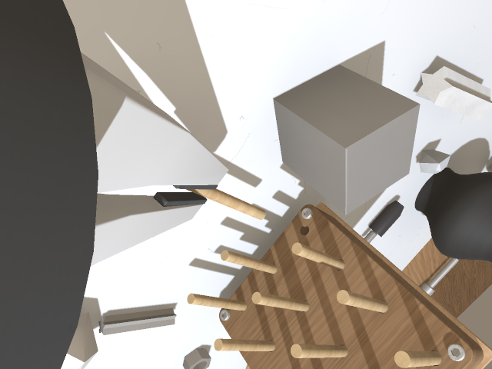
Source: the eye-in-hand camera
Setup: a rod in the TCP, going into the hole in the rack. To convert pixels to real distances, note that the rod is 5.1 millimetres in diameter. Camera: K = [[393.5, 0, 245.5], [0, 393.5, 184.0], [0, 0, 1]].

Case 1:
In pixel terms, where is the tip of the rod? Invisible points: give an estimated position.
(261, 214)

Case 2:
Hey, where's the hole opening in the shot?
(304, 230)

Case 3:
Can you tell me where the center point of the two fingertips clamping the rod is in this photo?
(207, 190)

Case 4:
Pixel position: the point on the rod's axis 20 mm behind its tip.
(235, 203)

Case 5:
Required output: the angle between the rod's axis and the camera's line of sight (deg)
39

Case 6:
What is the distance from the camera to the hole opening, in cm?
22.1 cm

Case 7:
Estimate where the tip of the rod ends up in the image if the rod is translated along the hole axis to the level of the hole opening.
(301, 232)

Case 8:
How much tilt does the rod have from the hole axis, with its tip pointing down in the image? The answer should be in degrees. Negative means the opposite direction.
-1

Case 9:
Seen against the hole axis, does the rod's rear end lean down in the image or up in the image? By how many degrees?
1 deg down

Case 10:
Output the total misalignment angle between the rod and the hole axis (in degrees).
1
